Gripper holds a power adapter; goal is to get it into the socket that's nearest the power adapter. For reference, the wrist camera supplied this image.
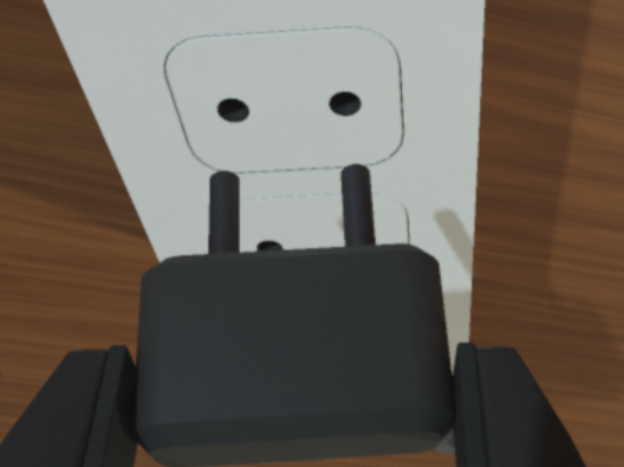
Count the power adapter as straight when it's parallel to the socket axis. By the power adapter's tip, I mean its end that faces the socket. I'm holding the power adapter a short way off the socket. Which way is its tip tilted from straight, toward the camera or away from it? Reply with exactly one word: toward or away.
toward

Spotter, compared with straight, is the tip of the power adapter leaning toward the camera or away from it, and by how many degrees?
Toward the camera, 10°

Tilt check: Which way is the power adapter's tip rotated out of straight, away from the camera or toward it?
The tip is rotated 10° toward the camera.

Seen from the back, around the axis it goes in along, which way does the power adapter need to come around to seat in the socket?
Counterclockwise

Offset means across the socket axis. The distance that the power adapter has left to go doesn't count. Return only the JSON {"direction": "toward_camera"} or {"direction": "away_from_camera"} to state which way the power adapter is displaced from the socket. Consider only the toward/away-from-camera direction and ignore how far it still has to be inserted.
{"direction": "toward_camera"}

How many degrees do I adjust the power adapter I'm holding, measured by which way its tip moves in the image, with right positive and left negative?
5°

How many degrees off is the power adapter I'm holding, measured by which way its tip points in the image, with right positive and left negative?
-5°

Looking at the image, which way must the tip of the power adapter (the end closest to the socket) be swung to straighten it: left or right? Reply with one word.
right

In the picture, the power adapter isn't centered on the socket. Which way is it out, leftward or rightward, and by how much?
Rightward, 0.9 mm

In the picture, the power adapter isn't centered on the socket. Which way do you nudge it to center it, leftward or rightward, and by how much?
Leftward, 0.9 mm

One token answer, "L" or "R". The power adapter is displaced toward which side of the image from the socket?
R
